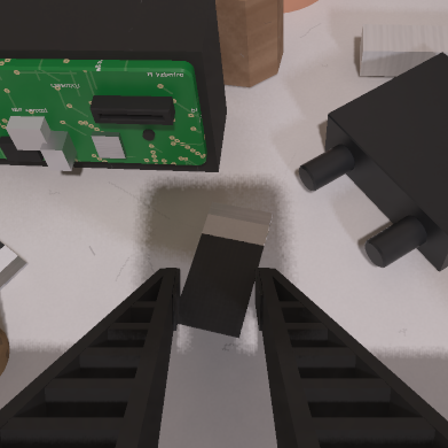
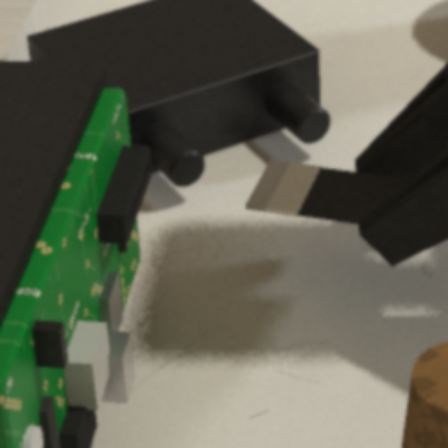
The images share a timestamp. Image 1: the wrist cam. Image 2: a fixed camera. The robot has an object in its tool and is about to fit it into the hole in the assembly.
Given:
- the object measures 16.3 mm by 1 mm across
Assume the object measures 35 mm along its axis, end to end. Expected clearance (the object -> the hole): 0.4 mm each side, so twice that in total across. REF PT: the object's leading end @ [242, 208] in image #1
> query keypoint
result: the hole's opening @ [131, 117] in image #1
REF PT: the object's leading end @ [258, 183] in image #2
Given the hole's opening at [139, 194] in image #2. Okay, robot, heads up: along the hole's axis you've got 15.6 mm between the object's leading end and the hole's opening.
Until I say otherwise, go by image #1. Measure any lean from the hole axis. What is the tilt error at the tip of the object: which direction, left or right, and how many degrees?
Right, 9°
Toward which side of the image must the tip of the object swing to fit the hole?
Left
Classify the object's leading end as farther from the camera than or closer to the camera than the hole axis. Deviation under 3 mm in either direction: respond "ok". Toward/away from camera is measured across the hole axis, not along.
farther
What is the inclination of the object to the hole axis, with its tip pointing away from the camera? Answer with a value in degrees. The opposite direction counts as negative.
-2
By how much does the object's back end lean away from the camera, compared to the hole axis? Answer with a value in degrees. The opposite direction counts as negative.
2
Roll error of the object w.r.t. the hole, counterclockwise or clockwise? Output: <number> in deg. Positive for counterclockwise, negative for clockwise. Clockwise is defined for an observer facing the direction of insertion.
-1
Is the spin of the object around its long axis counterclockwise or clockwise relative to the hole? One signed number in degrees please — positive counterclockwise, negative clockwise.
-1
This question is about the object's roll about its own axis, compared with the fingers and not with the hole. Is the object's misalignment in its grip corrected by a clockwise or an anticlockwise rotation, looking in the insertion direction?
Clockwise
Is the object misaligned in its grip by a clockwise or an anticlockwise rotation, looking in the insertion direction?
Anticlockwise
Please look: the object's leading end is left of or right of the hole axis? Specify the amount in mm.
right, 32.6 mm
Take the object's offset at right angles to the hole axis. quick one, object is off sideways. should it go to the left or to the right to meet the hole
to the left
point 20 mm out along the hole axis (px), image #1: [115, 179]
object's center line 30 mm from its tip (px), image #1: [211, 310]
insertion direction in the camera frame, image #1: [0.11, -0.84, 0.54]
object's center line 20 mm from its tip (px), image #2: [362, 198]
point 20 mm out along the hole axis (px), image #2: [257, 199]
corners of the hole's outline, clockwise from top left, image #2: [149, 162], [150, 170], [130, 227], [129, 219]
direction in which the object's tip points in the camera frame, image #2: [-0.94, -0.11, 0.33]
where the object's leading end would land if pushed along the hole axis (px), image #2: [177, 180]
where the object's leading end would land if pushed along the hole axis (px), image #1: [247, 161]
